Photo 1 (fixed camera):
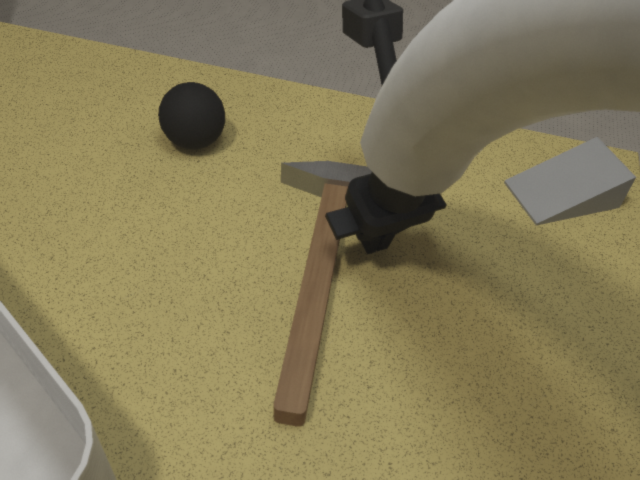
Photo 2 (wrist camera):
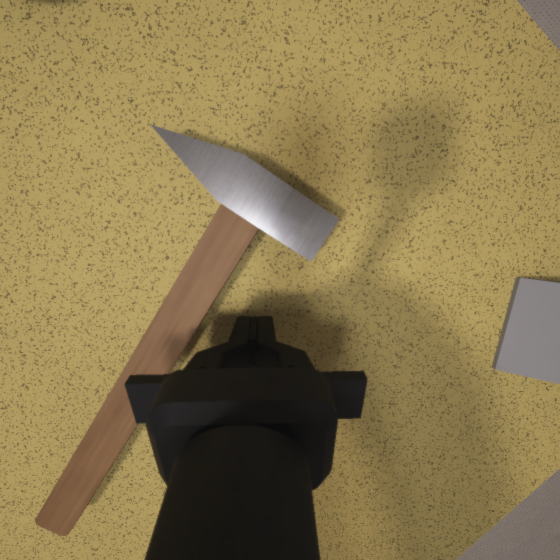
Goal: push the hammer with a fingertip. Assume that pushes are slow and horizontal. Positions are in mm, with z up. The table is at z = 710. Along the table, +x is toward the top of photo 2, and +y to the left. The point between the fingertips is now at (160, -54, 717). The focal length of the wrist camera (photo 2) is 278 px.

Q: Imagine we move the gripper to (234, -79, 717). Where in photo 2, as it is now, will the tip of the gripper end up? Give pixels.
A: (301, 198)

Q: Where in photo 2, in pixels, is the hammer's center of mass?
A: (241, 226)

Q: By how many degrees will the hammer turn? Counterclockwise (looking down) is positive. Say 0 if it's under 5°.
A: 34

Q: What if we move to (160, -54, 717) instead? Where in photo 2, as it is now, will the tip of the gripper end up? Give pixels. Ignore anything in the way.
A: (255, 330)

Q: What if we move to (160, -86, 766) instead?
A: (327, 374)
